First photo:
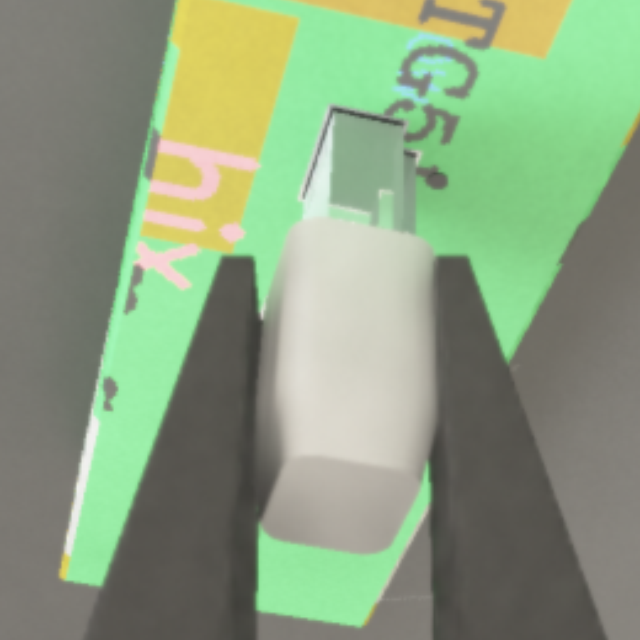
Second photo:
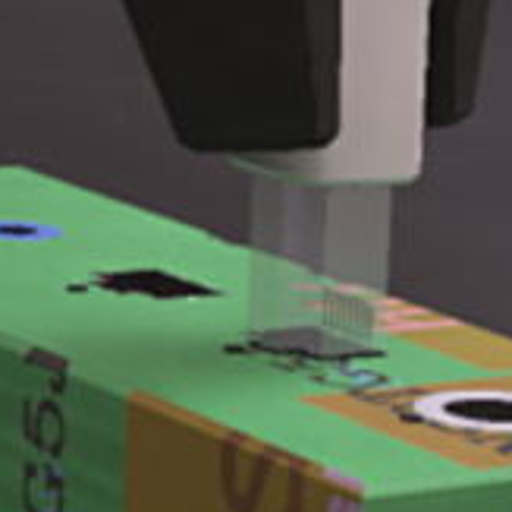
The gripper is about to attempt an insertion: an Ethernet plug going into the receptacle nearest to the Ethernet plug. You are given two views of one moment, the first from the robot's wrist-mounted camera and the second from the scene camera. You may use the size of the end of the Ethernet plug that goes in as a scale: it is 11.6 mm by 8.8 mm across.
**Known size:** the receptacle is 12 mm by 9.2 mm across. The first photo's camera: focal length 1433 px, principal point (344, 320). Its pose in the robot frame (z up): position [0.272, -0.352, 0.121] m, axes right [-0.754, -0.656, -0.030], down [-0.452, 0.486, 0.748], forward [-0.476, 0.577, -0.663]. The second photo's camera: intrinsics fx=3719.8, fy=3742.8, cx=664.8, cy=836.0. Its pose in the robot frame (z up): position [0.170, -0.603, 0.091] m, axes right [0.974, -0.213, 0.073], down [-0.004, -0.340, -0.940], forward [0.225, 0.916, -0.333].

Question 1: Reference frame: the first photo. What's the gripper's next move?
It's lined up and straight, so slide it straight in.
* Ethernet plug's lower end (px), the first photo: (352, 163)
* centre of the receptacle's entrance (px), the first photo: (351, 161)
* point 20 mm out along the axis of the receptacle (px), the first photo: (345, 319)
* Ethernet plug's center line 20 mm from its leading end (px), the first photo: (346, 321)
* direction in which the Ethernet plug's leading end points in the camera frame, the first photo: [0.03, -0.75, 0.66]
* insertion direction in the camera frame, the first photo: [0.03, -0.75, 0.66]
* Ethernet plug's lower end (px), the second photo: (315, 342)
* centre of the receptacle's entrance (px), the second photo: (316, 344)
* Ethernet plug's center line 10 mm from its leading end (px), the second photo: (319, 228)
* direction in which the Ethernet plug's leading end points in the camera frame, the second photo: [-0.07, 0.94, 0.33]
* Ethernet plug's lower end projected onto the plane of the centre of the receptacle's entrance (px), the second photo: (314, 343)
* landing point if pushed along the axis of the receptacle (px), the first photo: (352, 161)
